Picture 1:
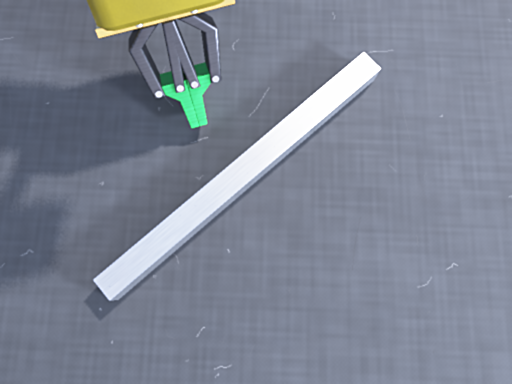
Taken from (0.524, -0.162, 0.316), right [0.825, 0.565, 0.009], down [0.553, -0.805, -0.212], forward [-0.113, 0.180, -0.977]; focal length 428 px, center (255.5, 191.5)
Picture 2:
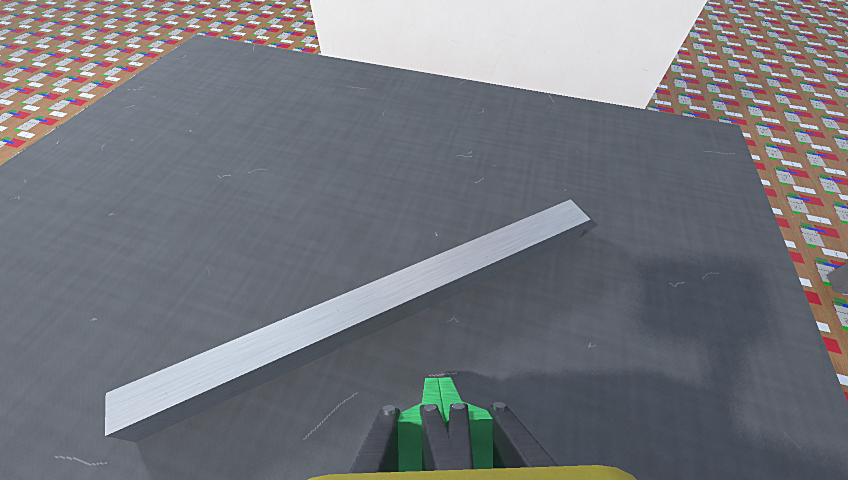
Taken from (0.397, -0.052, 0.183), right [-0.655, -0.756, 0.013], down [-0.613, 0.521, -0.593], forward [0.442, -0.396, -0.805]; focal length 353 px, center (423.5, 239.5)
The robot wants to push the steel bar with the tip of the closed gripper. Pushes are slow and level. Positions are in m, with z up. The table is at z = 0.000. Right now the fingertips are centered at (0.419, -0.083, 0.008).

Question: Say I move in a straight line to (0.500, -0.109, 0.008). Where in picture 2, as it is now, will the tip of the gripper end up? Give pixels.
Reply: (378, 259)

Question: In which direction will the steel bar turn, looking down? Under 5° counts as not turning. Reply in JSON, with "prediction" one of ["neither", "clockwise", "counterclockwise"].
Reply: {"prediction": "counterclockwise"}
